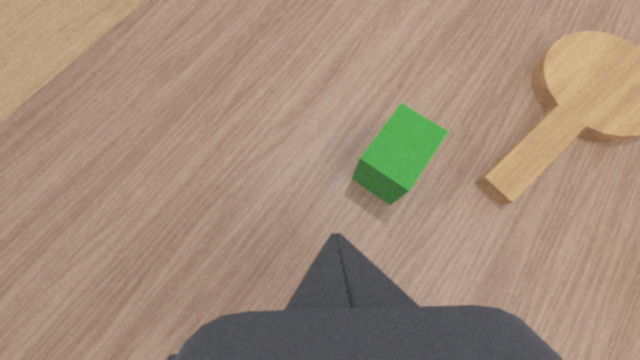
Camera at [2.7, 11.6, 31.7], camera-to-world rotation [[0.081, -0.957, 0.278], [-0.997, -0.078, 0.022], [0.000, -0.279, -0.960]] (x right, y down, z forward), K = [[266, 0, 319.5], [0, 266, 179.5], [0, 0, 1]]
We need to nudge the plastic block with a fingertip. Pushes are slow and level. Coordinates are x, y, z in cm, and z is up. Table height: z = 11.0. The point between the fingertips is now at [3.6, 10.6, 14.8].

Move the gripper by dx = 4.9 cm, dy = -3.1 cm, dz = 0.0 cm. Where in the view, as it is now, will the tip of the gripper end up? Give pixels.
[387, 171]

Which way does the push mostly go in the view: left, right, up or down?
up

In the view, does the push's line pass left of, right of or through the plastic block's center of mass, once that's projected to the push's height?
Through it

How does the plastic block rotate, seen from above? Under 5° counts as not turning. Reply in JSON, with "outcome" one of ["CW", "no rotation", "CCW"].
{"outcome": "no rotation"}

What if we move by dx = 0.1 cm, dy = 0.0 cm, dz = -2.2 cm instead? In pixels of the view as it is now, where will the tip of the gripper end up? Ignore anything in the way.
[334, 243]

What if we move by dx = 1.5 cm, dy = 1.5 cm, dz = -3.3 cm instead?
[315, 223]
